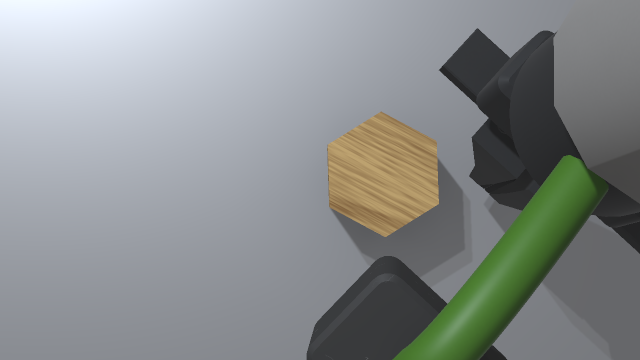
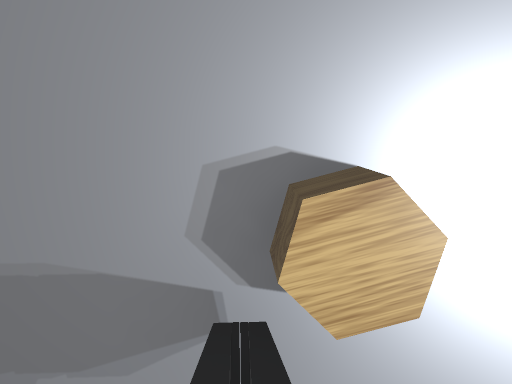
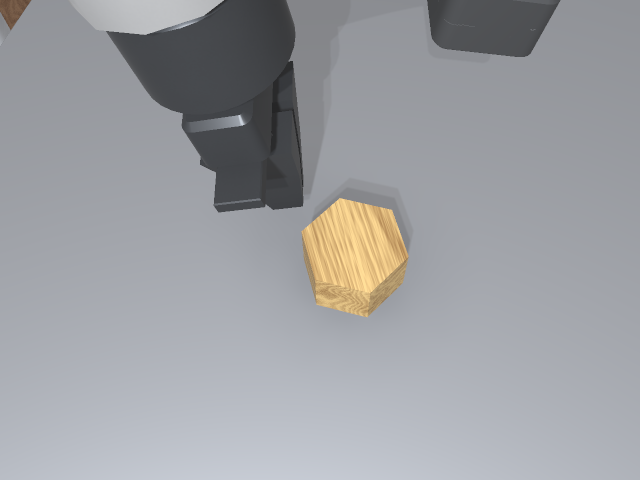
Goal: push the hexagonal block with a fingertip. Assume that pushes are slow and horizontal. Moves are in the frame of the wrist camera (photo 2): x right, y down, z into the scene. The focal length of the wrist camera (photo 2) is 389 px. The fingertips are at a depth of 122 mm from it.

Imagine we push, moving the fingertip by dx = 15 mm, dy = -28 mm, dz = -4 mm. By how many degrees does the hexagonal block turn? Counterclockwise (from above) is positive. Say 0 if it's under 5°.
-27

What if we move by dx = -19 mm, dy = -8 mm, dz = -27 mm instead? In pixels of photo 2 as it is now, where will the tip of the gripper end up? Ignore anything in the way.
(156, 347)

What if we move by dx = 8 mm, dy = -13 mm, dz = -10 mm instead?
(264, 306)
